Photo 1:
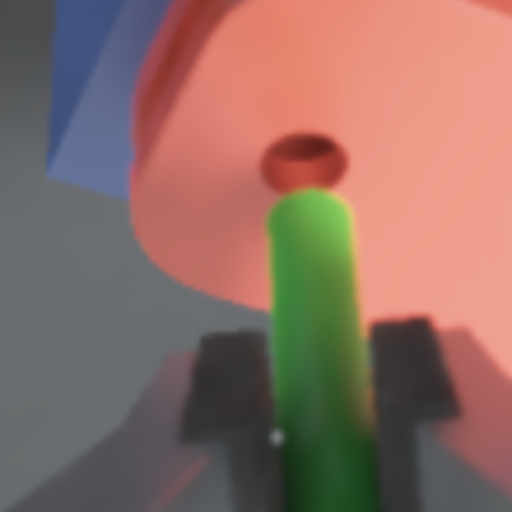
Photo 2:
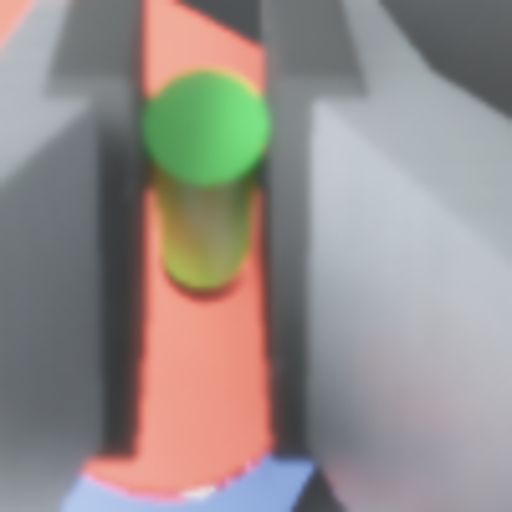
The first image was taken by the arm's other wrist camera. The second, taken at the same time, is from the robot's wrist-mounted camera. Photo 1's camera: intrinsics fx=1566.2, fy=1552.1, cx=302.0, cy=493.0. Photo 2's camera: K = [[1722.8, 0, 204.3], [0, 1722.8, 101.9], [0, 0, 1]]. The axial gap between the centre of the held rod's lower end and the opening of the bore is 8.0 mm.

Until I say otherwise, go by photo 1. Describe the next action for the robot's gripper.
It's lined up and straight, so slide it straight in.
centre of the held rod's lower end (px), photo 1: (309, 222)
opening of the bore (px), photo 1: (304, 165)
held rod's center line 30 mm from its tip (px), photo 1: (329, 469)
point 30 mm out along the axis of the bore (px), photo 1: (322, 396)
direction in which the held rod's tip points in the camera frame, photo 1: [-0.05, -0.82, 0.57]
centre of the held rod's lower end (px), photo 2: (204, 242)
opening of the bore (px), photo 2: (205, 258)
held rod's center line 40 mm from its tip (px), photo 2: (204, 131)
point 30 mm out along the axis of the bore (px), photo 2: (206, 189)
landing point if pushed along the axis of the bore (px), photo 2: (204, 258)
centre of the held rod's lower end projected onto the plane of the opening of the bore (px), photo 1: (305, 165)
